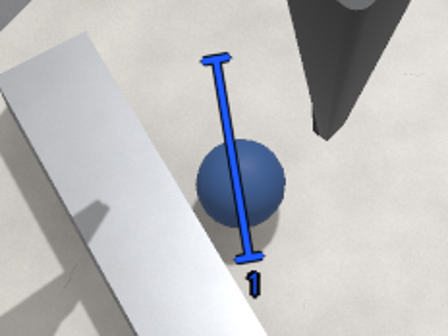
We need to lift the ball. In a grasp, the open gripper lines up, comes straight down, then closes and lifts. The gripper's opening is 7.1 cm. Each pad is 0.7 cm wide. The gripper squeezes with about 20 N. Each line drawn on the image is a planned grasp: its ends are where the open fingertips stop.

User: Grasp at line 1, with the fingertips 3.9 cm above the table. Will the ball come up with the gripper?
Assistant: No
